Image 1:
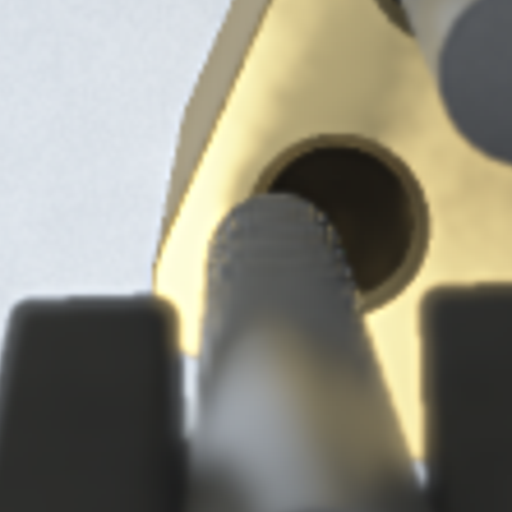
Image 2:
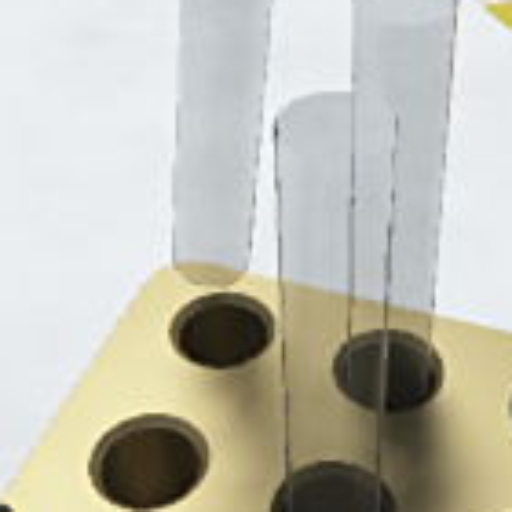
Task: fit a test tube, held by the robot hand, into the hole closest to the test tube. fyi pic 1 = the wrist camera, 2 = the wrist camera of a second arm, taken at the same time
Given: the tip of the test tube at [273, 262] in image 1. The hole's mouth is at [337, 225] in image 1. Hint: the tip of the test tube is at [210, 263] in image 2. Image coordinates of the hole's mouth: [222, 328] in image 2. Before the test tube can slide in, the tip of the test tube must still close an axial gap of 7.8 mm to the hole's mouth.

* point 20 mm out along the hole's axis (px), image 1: [345, 290]
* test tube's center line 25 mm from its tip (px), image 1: [280, 314]
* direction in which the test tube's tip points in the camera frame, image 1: [0.03, 0.12, 0.99]
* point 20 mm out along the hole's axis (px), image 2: [213, 219]
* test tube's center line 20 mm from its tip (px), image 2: [217, 149]
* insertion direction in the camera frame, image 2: [0.02, 0.79, 0.61]
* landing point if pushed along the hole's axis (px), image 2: [214, 303]
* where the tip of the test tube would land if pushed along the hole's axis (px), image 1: [273, 238]
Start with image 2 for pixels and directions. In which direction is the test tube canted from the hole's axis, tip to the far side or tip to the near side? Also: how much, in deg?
1 deg to the far side
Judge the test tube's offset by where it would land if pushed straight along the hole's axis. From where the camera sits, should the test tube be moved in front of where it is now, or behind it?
in front
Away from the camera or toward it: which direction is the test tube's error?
Away from the camera.
